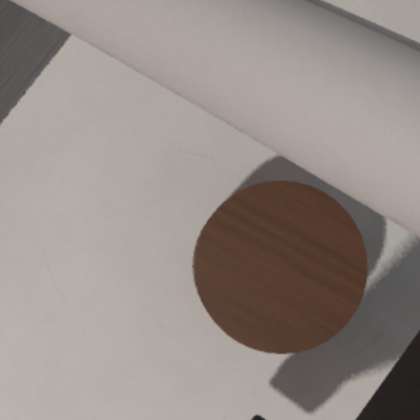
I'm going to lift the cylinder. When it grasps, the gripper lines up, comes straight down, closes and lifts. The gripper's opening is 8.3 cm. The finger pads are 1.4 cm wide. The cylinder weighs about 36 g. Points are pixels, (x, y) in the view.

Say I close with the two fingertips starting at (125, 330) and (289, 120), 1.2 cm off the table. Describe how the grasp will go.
It slips out as the fingers close.
